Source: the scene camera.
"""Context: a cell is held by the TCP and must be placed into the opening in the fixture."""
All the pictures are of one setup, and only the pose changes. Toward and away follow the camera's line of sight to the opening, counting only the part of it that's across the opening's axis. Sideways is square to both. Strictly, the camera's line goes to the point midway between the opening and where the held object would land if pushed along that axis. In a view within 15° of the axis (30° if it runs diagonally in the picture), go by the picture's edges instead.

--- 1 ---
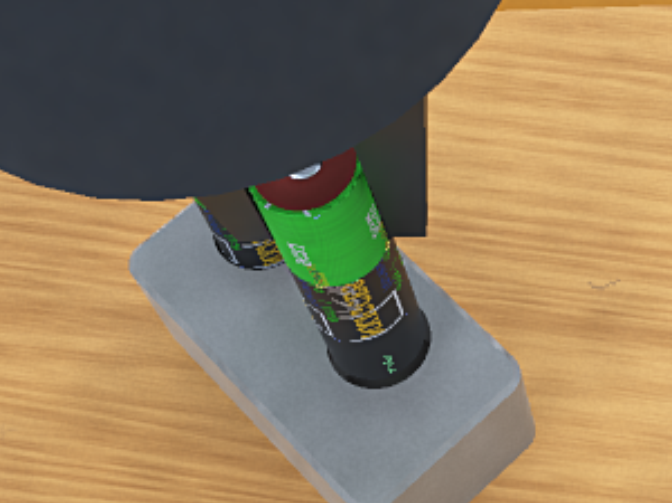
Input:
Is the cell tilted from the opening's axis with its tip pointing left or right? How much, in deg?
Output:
0°
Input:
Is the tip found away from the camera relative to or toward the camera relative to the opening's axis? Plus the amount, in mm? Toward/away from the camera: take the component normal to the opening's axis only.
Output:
0.0 mm
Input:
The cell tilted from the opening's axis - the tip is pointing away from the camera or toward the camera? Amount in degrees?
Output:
0°
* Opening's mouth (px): [378, 340]
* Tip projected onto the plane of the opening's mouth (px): [378, 340]
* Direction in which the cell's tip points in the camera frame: [0.06, 0.50, 0.86]

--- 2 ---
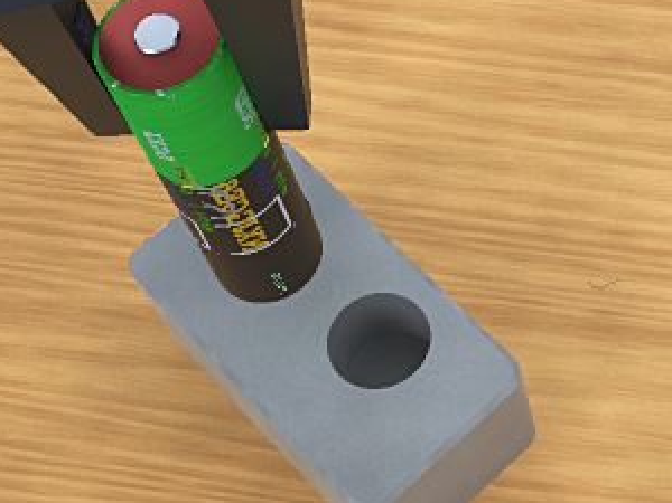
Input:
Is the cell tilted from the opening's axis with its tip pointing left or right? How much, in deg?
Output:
0°
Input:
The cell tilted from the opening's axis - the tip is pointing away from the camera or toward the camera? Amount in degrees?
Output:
0°
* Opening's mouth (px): [378, 340]
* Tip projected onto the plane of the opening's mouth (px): [320, 357]
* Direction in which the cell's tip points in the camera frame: [0.06, 0.50, 0.86]

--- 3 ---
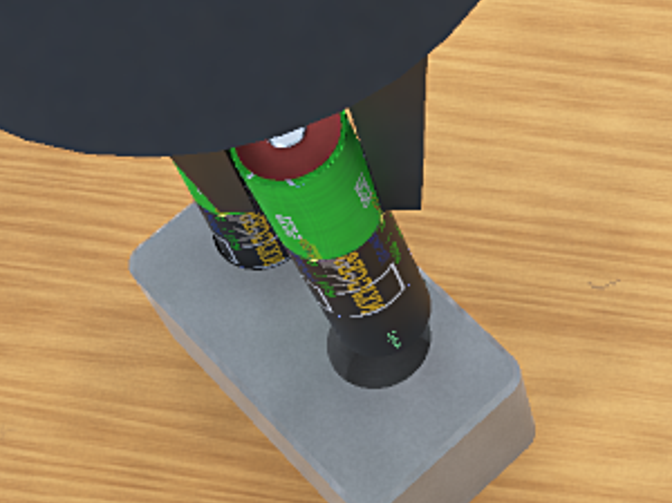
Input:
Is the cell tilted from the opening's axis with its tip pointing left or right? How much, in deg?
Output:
Right, 3°
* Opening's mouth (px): [378, 340]
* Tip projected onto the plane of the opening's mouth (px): [392, 335]
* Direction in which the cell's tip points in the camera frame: [0.11, 0.50, 0.86]

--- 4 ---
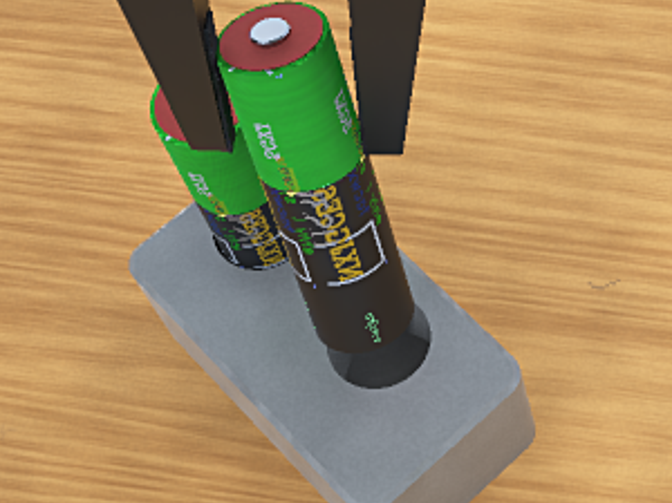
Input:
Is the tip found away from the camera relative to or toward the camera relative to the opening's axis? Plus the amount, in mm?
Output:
Toward, 1.6 mm
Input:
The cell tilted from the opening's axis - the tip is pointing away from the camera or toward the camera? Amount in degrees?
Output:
Toward, 18°
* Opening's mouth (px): [378, 340]
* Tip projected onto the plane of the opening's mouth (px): [378, 348]
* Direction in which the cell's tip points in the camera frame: [0.14, 0.73, 0.66]

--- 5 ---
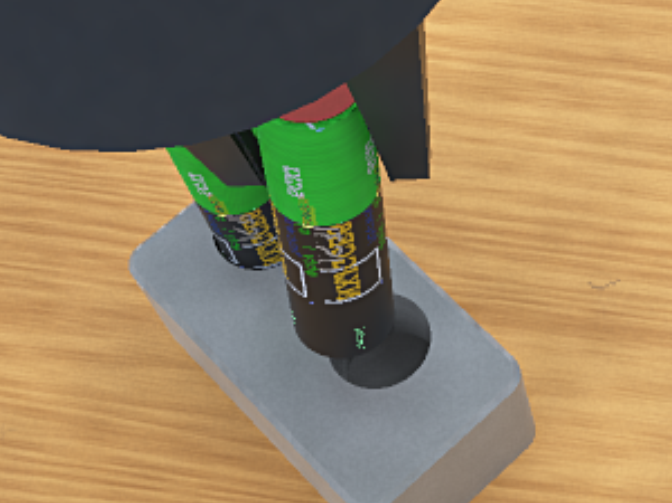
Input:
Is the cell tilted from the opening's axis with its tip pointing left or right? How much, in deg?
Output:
Left, 9°
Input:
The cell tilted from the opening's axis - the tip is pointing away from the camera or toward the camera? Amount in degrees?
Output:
Toward, 6°
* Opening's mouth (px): [378, 340]
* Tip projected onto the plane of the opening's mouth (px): [357, 344]
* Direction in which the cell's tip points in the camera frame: [-0.03, 0.63, 0.78]

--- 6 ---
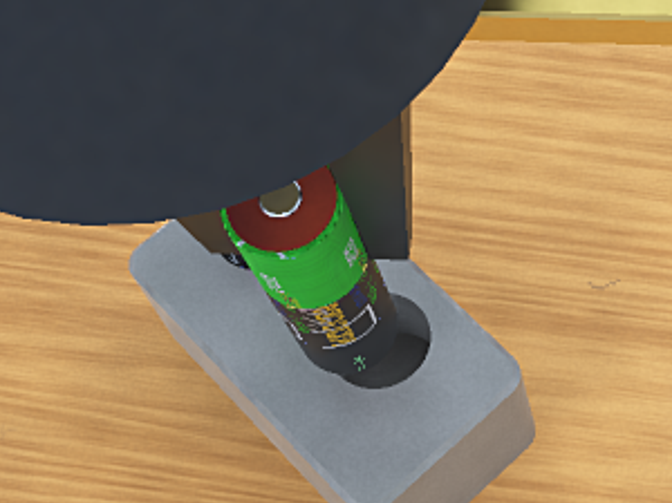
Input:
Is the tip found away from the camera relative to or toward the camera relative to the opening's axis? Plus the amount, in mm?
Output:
Toward, 0.6 mm
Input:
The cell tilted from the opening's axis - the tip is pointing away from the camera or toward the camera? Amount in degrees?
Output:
Away, 8°
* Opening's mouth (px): [378, 340]
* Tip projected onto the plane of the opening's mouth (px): [359, 351]
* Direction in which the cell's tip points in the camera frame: [0.02, 0.38, 0.92]

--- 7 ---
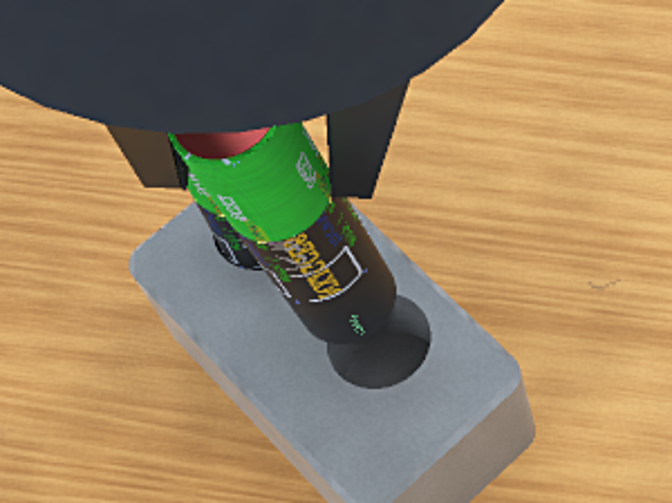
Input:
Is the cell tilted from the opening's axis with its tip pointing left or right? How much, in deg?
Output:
Right, 5°
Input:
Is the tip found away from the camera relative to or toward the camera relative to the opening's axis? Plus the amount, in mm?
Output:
Away, 3.9 mm
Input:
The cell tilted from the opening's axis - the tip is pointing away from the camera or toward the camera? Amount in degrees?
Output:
Toward, 3°
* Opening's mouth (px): [378, 340]
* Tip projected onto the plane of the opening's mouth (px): [360, 327]
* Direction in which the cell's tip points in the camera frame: [0.17, 0.51, 0.84]

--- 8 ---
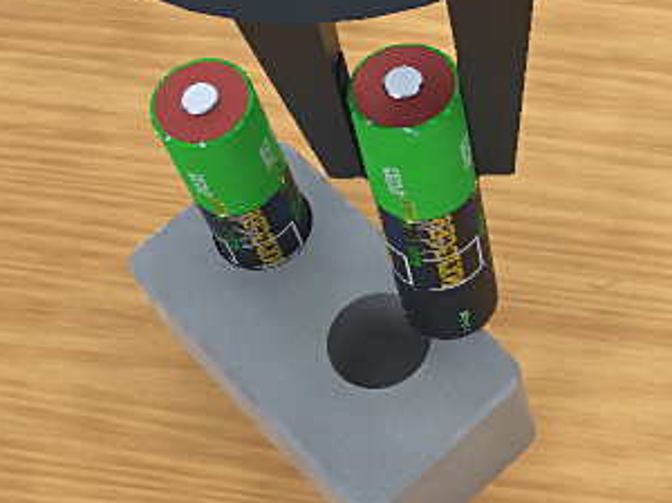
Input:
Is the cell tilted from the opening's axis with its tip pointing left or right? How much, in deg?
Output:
Left, 3°
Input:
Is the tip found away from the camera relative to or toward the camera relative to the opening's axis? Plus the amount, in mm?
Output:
Away, 2.3 mm
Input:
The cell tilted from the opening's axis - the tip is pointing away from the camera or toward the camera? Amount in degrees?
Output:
Toward, 5°
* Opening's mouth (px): [378, 340]
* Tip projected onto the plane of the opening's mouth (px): [450, 301]
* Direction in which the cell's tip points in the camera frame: [0.05, 0.59, 0.81]
